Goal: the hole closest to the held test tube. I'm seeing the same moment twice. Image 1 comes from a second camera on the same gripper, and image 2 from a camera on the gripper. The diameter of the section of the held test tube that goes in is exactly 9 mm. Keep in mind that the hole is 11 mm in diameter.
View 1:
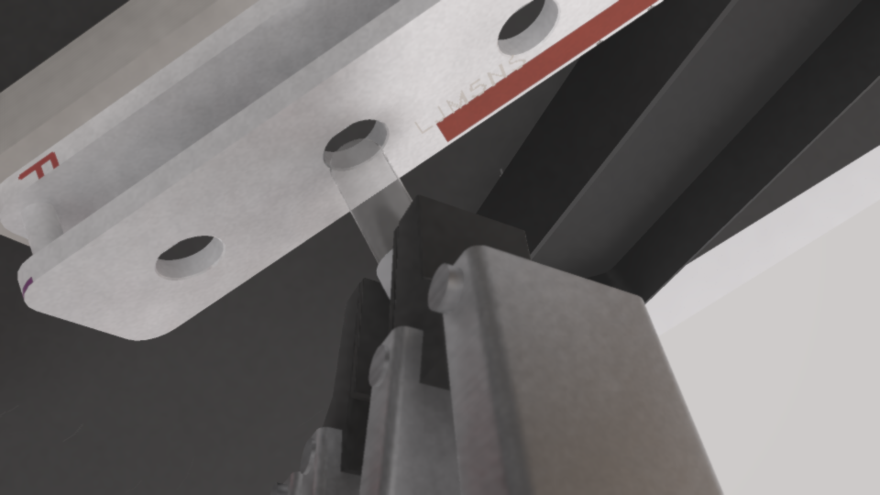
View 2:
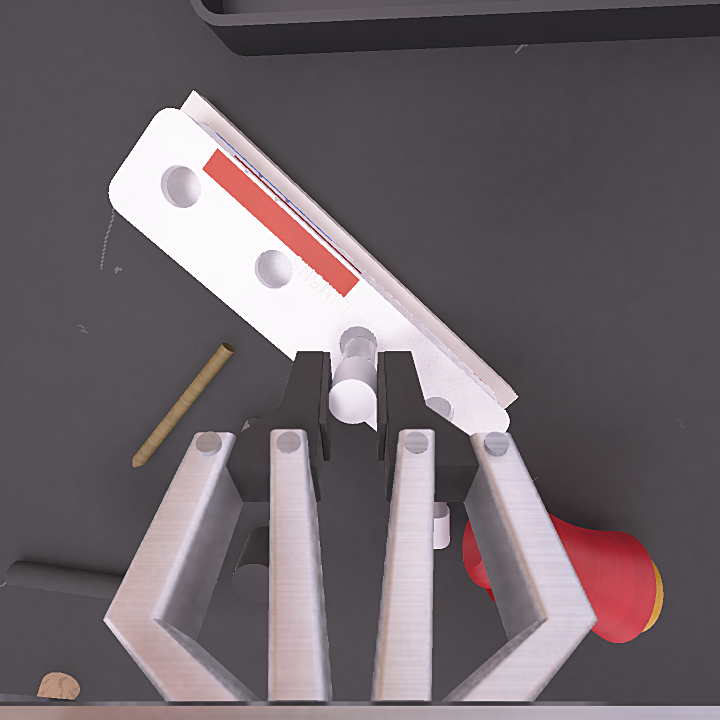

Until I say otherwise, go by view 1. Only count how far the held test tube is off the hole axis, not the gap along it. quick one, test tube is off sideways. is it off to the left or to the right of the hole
to the left
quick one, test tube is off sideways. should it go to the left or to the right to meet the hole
to the right
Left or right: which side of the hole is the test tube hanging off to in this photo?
left
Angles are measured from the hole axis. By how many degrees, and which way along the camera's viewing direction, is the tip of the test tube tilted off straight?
2° away from the camera
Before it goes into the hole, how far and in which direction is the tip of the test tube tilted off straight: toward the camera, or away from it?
2° away from the camera
